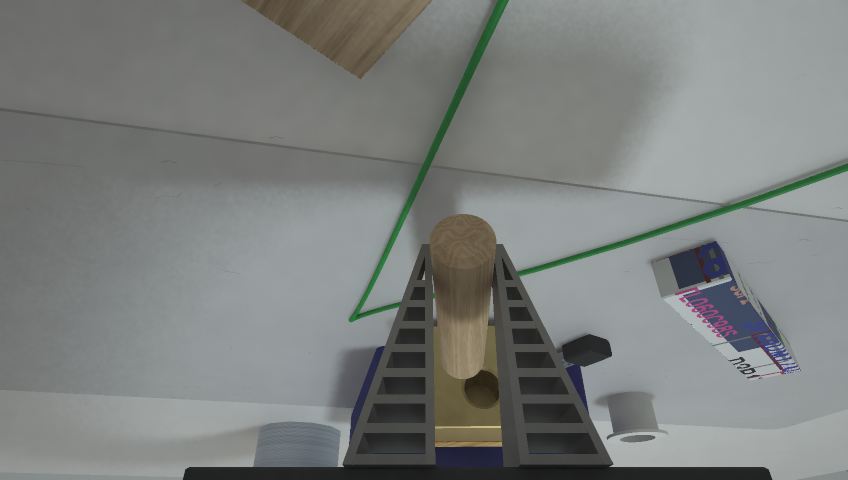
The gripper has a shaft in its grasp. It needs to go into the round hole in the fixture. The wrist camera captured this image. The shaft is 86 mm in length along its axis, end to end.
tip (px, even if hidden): [462, 359]
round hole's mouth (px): [482, 387]
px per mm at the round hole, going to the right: 2.2
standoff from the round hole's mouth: 41.8 mm
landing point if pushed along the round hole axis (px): [458, 391]
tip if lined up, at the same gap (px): [491, 354]
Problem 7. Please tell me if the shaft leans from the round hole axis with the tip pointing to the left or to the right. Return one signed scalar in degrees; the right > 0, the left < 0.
2
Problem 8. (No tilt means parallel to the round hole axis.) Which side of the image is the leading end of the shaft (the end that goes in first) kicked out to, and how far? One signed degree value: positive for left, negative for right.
-2°
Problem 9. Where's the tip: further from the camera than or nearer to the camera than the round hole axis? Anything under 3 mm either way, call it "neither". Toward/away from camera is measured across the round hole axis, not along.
nearer
